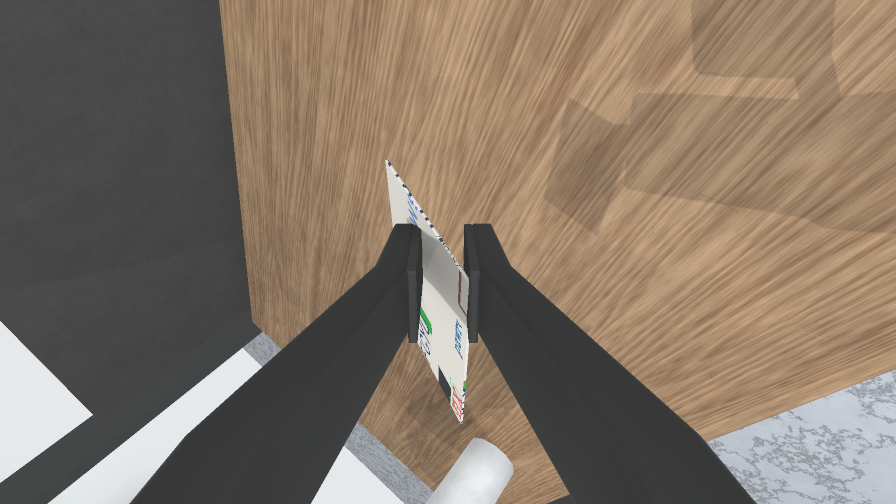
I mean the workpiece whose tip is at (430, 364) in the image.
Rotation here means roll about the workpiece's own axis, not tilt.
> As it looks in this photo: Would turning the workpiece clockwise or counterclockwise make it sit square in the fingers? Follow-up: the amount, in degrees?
27° clockwise
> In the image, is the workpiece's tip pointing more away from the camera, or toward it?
away
